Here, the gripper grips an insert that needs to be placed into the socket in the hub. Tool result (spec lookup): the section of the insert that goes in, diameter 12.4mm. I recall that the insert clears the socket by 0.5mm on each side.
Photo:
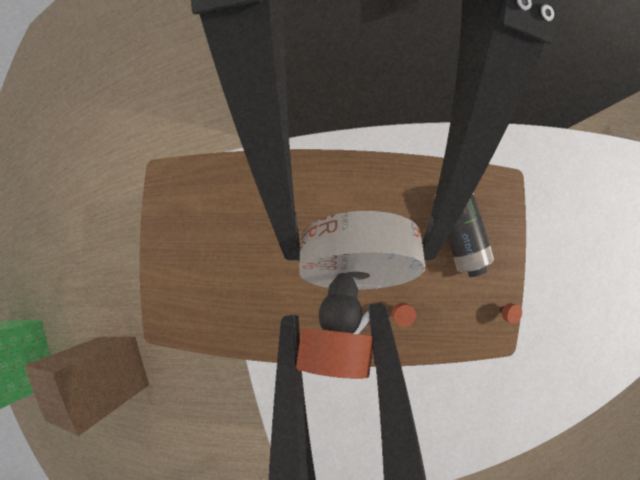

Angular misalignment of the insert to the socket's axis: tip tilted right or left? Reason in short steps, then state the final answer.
Tip at [345, 275]
30 mm back along its center line: [336, 346]
If it were straight, that would be at [346, 347]
The difference has a component of 9.9 px left
At about 2.51 px/mm, that's 9.9 / 2.51 = 3.9 mm
Its back end leans asin(3.9 / 30) = 7° that way, so its tip points right
Answer: Right
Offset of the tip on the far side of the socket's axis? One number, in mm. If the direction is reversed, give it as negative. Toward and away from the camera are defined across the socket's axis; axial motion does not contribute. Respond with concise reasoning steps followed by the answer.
Tip at [345, 275], socket at [354, 276]
Gap along the axis ≈ 0.6 mm
Pushed straight in, it lands at [345, 273]
Its miss has a component of 2.6 px closer to the camera
Scale that way ≈ 0.66 px/mm
Offset = 2.6 / 0.66 = 3.9 mm
Answer: -3.9
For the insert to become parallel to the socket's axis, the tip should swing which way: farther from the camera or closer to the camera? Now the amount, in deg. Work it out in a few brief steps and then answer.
If it were straight, the insert would be seen about 73° from end-on
It's seen about 76° from end-on
Its back end leans 76 - 73 = 3° farther from the camera, so its tip points closer to the camera
Answer: Farther, 3°
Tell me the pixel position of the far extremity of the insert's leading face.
[345, 276]
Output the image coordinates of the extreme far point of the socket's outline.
[354, 280]
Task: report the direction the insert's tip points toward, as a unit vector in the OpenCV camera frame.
[0.13, -0.94, 0.32]
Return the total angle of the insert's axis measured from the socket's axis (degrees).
8°
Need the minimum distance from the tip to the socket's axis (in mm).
5.6 mm
